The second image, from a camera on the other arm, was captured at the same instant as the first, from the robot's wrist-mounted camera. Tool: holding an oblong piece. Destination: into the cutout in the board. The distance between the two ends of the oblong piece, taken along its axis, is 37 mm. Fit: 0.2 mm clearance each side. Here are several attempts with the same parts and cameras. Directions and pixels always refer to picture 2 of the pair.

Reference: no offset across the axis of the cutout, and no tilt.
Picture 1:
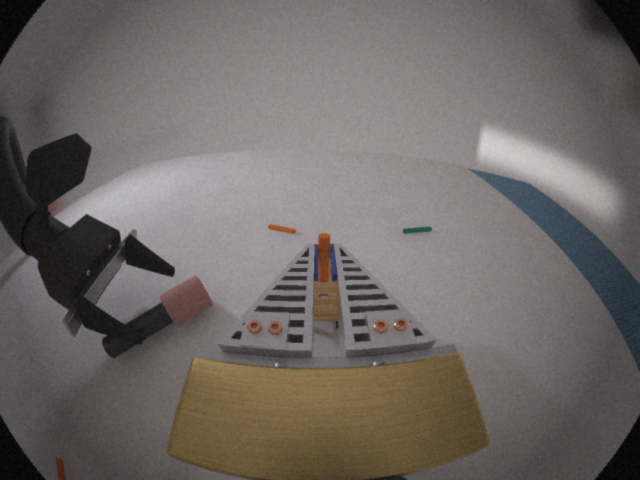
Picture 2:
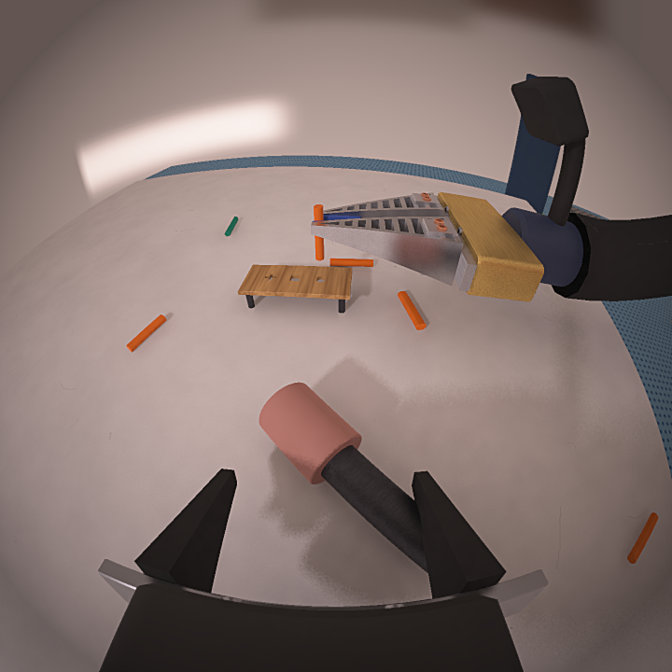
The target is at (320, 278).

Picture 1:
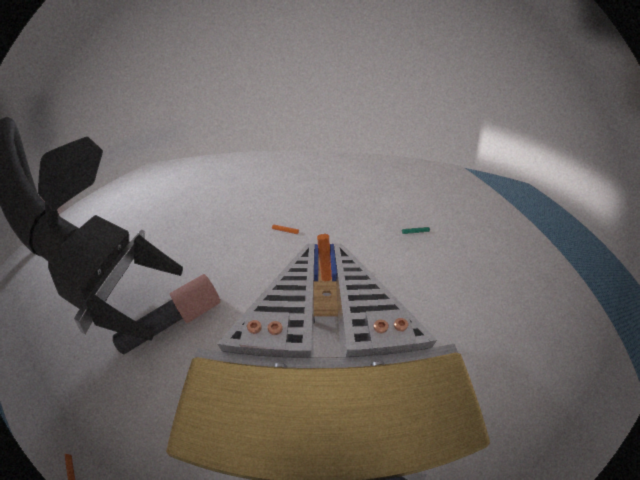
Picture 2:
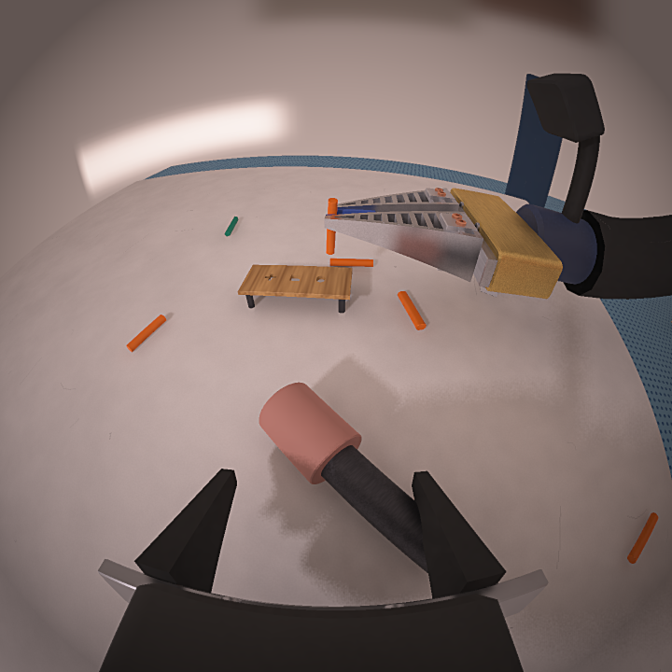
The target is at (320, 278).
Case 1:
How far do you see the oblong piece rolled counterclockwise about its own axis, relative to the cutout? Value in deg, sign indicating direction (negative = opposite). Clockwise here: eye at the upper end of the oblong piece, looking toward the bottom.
5.5
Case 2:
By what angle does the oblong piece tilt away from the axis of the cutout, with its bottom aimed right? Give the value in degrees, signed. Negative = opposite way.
-2.9
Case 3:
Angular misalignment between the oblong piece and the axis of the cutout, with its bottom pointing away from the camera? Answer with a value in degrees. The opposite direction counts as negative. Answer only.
4.6
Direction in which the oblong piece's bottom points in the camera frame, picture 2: [-0.05, 0.65, 0.76]

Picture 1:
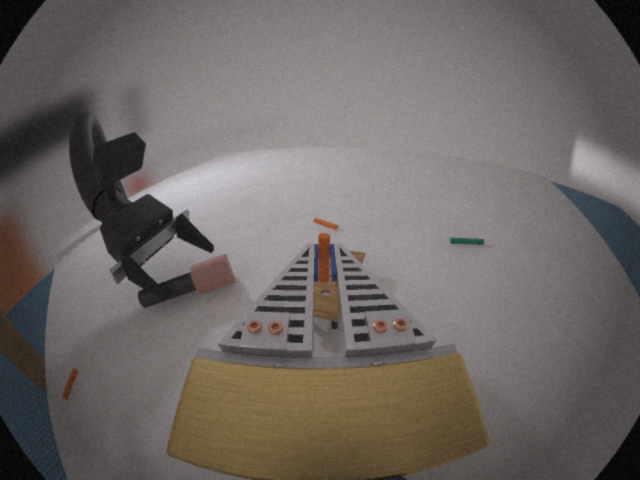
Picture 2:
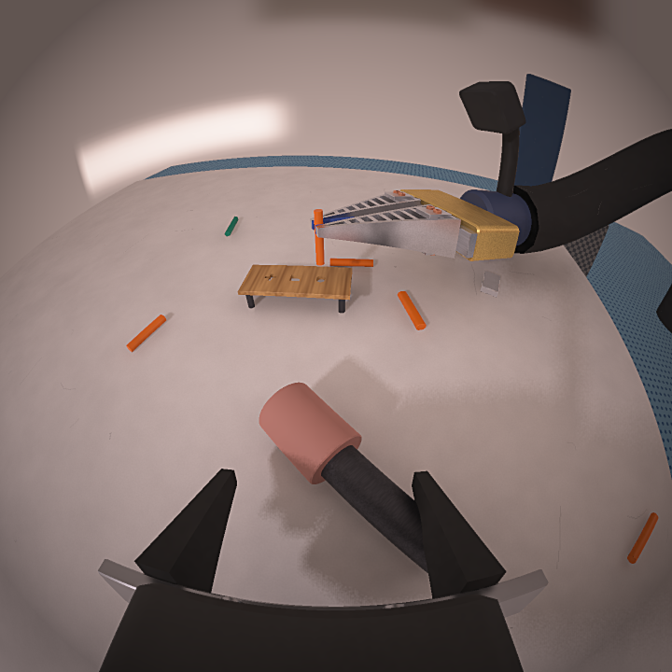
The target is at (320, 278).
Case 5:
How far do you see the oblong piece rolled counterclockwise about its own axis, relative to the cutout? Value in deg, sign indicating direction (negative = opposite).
9.9
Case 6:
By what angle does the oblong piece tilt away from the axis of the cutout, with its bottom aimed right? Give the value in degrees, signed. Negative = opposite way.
0.4
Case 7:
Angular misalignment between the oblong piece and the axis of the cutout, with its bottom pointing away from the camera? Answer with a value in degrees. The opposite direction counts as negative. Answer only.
-6.1
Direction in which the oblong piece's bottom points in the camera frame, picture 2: [0.01, 0.77, 0.63]

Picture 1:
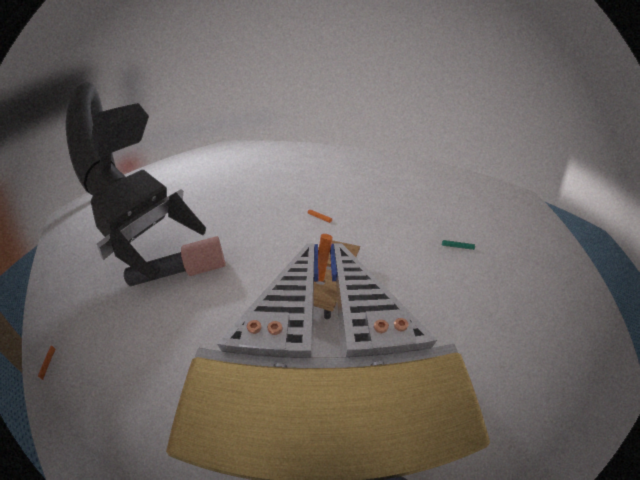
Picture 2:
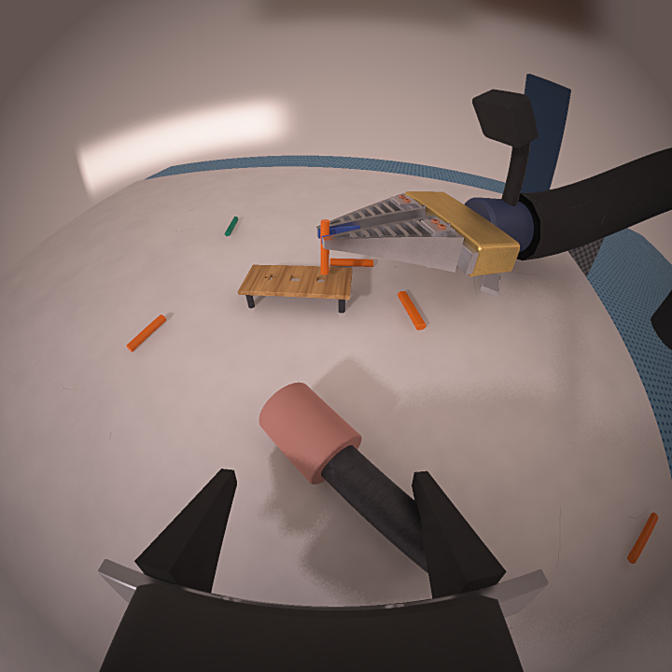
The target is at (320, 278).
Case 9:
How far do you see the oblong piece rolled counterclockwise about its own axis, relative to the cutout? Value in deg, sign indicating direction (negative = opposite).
-1.2
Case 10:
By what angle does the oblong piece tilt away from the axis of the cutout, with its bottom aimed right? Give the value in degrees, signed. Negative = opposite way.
-1.8
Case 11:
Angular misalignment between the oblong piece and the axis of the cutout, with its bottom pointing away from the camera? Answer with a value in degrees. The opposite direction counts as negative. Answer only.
-8.1
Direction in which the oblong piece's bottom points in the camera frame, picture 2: [-0.02, 0.80, 0.60]

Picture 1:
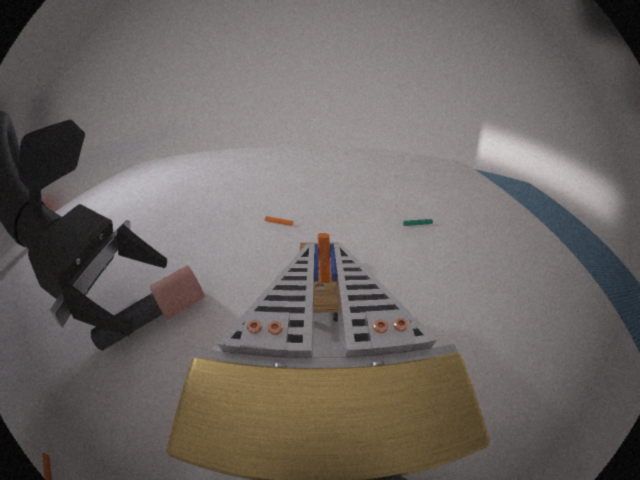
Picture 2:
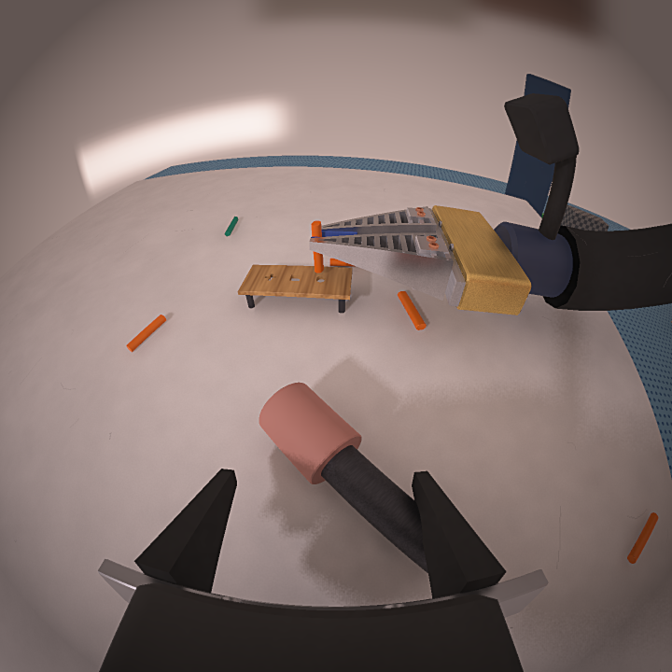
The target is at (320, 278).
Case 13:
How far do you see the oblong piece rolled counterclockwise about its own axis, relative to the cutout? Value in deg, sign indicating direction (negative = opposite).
-17.0
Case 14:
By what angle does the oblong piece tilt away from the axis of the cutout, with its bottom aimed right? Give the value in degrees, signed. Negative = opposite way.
1.4
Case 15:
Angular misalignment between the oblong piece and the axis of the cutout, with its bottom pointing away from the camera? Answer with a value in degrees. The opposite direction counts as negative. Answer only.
2.4
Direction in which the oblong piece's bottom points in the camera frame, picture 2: [0.02, 0.67, 0.74]

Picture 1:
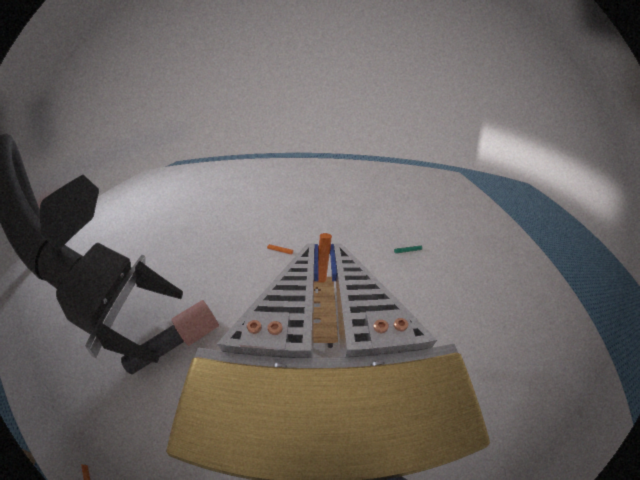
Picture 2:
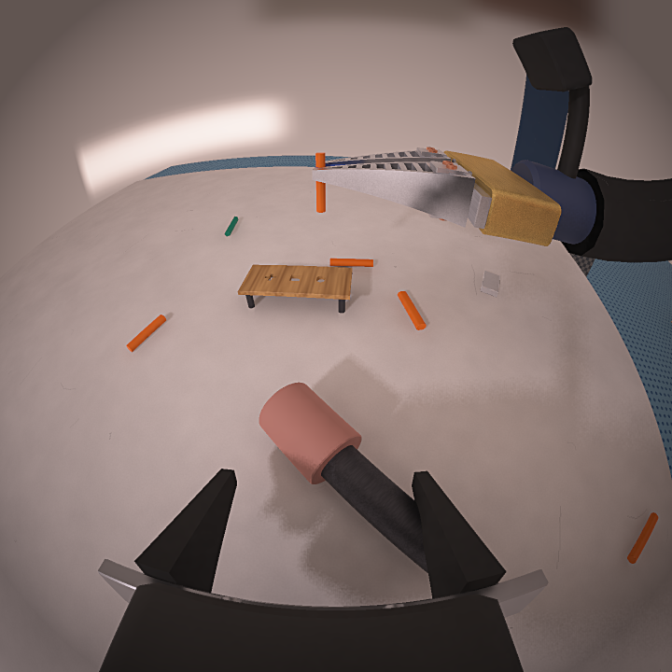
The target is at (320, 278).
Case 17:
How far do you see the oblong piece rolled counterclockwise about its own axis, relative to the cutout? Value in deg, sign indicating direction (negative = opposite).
6.2
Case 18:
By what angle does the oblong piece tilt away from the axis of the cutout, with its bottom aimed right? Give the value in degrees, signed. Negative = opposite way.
-0.7
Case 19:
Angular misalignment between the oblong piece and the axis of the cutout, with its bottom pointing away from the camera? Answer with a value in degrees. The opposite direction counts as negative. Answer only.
-4.7
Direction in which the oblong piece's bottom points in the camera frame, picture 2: [-0.01, 0.76, 0.65]
